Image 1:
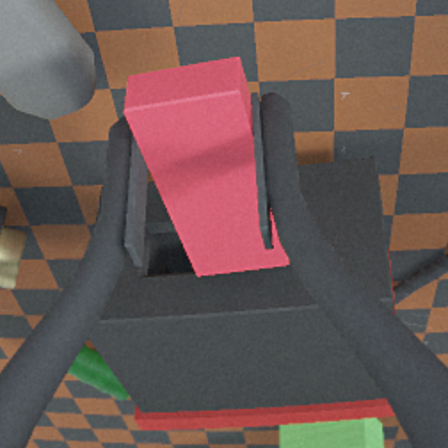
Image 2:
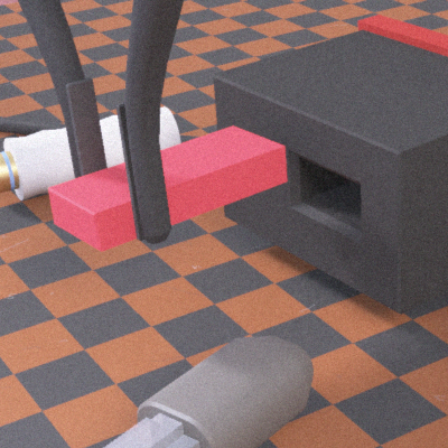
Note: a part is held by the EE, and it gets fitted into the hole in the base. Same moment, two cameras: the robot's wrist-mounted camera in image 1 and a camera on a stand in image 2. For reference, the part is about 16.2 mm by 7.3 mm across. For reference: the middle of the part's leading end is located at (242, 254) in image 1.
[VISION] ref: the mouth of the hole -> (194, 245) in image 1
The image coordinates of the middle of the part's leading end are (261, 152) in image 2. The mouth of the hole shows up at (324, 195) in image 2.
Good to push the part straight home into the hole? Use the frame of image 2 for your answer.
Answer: Not yet. Move the part 12.2 mm down in the image and 5.5 mm closer to the camera. Then slide it straight in.
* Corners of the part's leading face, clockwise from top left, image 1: (198, 243), (287, 231), (289, 266), (197, 277)
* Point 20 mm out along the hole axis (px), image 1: (168, 179)
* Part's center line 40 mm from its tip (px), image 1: (185, 94)
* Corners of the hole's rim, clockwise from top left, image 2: (293, 158), (355, 187), (356, 234), (295, 203)
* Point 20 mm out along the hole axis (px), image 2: (242, 227)
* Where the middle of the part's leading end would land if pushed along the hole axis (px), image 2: (288, 143)
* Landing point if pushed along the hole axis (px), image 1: (249, 275)

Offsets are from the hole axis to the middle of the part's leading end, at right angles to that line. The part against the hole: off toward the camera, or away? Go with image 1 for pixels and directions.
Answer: toward the camera

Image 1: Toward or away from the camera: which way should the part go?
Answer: Away from the camera
